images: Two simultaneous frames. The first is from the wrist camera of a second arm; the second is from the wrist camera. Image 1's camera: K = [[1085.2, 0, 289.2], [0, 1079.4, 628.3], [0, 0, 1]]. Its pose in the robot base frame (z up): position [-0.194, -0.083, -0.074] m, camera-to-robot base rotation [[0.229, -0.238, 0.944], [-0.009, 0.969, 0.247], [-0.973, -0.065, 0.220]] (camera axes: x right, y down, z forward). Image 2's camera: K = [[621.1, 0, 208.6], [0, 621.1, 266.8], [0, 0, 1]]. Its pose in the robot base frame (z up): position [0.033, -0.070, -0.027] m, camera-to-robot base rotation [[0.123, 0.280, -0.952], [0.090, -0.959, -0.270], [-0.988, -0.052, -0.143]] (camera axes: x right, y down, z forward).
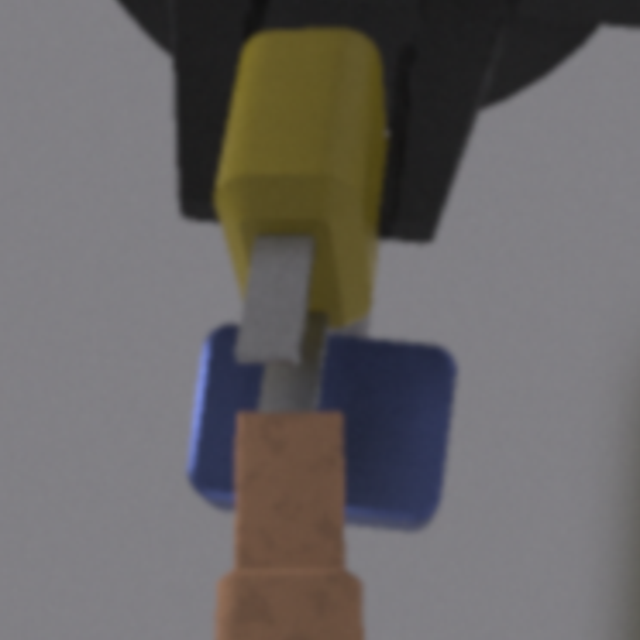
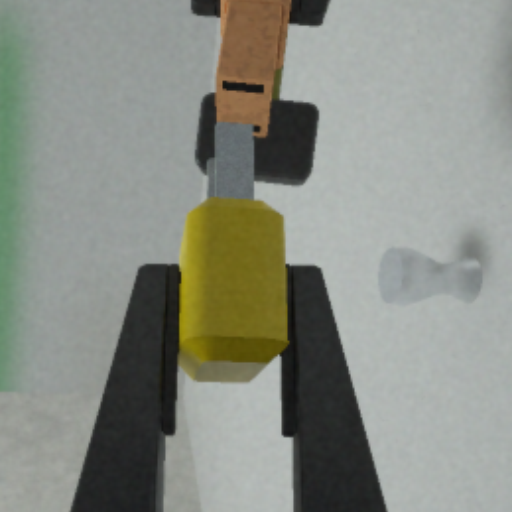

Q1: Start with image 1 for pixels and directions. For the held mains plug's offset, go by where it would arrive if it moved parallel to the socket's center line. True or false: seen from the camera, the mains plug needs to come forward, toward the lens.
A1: True
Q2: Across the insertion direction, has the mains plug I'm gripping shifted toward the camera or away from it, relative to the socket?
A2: It has shifted away from the camera.
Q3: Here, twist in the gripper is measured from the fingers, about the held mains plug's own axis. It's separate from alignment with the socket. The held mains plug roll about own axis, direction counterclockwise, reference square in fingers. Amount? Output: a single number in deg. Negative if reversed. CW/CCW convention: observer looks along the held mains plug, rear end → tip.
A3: -8
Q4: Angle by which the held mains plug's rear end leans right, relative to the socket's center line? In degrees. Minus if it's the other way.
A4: 7
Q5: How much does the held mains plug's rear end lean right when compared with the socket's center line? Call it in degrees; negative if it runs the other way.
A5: 7
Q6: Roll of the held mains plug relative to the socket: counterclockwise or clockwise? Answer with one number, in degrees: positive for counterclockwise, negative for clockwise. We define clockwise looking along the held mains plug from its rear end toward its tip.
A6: -8
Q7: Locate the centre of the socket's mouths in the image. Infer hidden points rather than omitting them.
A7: (289, 460)
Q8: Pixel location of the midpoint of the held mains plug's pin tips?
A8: (276, 396)
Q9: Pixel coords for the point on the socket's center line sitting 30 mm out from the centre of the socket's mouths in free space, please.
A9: (289, 228)
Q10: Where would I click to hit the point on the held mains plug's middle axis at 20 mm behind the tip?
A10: (299, 246)
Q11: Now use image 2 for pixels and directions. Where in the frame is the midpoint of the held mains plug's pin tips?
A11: (229, 142)
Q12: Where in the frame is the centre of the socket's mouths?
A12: (242, 108)
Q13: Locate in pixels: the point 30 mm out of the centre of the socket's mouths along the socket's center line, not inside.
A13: (220, 256)
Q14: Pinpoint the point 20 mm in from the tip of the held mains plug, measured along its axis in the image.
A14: (228, 245)
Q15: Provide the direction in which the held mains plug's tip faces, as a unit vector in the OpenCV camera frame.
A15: [0.02, -0.94, 0.34]
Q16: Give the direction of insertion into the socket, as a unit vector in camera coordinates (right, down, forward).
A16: [0.14, -0.93, 0.34]
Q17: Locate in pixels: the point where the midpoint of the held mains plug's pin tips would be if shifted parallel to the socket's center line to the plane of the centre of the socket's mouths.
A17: (235, 104)
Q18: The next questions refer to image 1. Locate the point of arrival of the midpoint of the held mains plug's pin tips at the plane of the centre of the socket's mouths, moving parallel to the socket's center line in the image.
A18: (275, 464)
